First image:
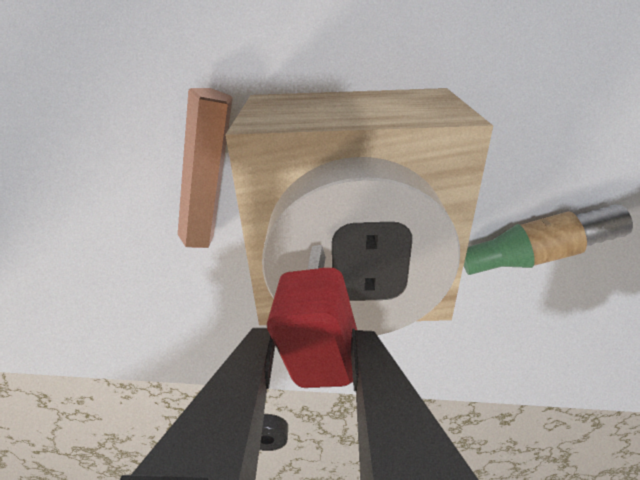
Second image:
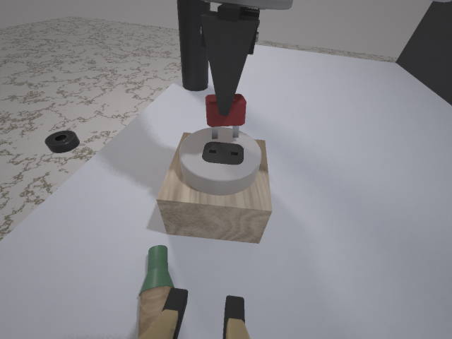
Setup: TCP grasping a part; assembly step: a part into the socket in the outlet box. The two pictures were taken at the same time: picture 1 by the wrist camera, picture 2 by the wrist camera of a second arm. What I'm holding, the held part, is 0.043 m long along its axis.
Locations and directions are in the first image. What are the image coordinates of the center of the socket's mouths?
(370, 264)

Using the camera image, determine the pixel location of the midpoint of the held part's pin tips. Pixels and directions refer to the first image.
(325, 271)

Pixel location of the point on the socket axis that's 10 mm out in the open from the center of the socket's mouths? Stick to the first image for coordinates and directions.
(373, 278)

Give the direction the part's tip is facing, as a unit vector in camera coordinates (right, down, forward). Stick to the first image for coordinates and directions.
[0.11, -0.61, 0.78]

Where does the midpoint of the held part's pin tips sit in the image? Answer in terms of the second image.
(225, 137)

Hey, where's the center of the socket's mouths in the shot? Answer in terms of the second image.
(223, 152)

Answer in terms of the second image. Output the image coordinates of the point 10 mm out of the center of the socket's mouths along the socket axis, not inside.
(224, 144)

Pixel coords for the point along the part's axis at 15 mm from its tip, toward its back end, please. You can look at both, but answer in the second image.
(225, 124)

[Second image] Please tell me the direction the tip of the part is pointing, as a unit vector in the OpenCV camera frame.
[-0.02, 0.80, 0.60]

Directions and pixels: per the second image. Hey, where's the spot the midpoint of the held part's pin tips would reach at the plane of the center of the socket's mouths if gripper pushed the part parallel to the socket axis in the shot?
(224, 140)

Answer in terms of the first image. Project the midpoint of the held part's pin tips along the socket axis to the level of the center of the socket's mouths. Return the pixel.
(325, 265)

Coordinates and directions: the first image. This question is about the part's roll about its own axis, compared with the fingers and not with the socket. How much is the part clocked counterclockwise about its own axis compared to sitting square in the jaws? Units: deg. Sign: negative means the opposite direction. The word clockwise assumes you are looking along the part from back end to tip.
15

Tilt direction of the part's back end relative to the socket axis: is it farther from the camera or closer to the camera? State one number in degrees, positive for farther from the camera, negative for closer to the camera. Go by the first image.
3

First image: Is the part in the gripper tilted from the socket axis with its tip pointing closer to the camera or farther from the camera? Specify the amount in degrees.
3 deg closer

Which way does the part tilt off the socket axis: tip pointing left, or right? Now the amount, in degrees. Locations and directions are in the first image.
7 deg right

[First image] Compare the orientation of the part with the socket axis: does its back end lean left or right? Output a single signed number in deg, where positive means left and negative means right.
7

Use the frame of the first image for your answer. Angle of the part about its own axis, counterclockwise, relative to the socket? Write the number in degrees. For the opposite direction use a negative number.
12

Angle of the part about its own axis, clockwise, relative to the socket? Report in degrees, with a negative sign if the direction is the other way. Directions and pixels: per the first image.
-12

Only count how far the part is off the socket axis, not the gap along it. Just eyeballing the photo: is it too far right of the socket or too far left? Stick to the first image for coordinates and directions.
It's too far left.

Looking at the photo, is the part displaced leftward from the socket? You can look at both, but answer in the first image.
Yes

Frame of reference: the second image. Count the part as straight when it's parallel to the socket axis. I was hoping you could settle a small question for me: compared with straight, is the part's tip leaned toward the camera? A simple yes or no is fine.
Yes

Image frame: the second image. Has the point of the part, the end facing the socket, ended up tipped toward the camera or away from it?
Toward the camera
